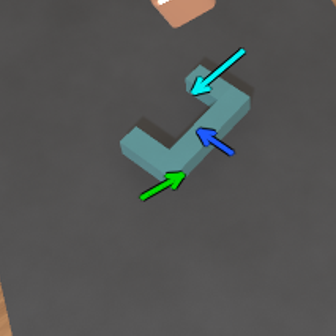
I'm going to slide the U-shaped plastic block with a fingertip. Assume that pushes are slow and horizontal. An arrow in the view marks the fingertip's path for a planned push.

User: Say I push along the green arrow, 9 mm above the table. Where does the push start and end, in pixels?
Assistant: From [142, 197] to [181, 175]

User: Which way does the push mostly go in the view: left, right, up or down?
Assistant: right

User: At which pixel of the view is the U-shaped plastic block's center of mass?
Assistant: [192, 129]

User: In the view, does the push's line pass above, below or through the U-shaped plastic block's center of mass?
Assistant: Below it

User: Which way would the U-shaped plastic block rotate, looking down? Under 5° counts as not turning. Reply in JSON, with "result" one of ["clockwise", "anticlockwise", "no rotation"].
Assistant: {"result": "anticlockwise"}
